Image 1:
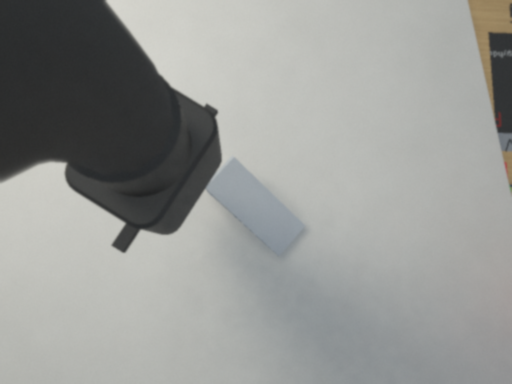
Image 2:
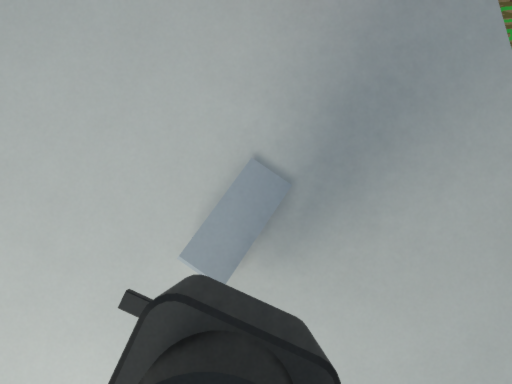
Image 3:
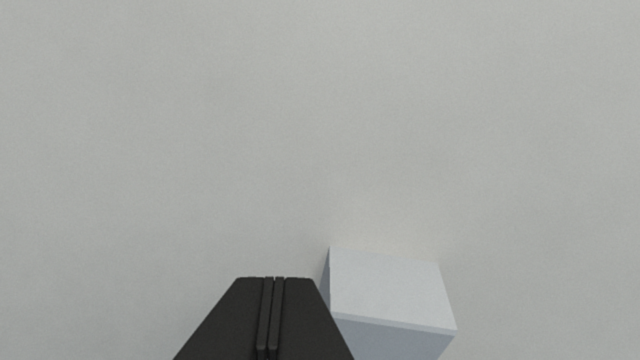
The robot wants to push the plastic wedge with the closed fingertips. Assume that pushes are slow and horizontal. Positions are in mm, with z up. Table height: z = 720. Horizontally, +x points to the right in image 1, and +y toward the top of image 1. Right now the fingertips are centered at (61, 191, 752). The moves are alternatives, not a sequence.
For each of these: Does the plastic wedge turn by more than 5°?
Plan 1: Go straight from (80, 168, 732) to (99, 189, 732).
Yes.
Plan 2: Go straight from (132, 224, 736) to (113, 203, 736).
Yes.
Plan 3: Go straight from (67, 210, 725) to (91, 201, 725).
No.
